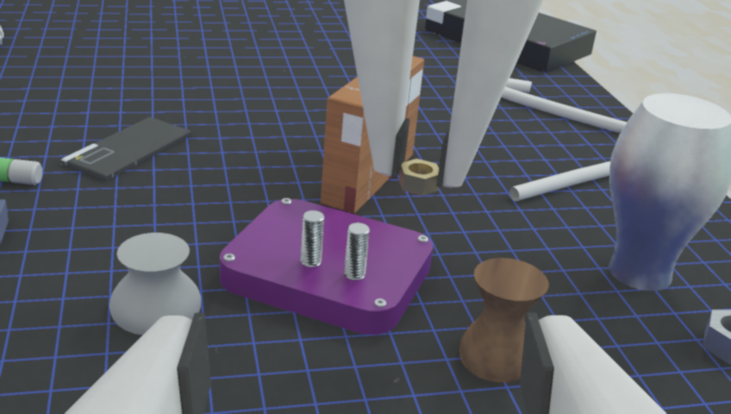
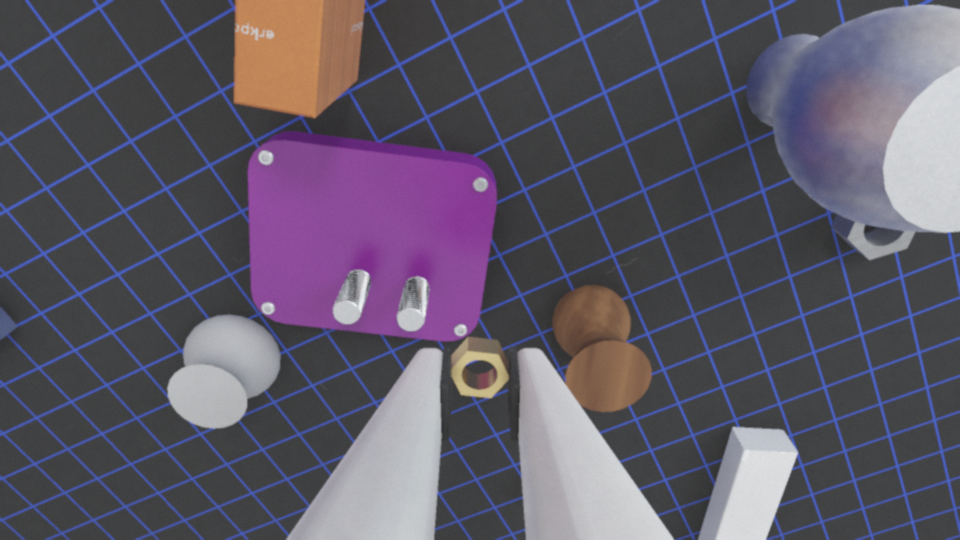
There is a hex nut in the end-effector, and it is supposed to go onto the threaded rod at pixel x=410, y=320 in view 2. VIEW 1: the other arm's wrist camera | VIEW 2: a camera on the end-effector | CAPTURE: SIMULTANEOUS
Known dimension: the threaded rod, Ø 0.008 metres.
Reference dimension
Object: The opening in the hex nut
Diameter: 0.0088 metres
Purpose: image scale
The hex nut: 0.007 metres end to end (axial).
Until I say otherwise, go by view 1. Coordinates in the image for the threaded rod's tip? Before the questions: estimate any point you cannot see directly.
(358, 228)
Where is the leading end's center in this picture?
(418, 185)
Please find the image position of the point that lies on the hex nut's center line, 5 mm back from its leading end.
(420, 173)
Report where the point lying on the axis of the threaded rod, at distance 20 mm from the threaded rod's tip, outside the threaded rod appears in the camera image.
(363, 179)
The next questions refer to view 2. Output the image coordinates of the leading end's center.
(479, 359)
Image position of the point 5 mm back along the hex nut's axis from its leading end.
(479, 370)
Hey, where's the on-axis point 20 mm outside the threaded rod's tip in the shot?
(402, 359)
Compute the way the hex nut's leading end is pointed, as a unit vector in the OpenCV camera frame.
[0.00, -0.43, 0.90]
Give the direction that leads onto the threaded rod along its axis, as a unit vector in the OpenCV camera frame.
[0.00, -0.43, 0.90]
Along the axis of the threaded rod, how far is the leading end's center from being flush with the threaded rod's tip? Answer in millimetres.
21.3 mm
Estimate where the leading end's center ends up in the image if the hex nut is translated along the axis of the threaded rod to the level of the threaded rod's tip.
(479, 317)
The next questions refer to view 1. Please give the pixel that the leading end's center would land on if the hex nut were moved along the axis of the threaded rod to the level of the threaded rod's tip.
(411, 237)
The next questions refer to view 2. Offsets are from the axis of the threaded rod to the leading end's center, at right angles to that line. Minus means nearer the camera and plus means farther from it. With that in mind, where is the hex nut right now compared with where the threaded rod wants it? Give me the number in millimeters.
-3.1 mm
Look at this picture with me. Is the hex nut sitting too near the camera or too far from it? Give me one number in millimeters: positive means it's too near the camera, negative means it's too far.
+3.1 mm
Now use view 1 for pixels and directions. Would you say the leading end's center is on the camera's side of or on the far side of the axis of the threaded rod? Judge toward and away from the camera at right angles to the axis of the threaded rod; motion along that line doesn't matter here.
Camera's side
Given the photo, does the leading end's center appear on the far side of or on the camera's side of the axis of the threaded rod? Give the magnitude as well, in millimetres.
Camera's side, 2.3 mm
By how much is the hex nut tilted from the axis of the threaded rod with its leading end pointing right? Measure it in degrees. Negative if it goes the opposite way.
0
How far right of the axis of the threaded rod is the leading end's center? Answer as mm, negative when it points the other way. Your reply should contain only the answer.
19.4
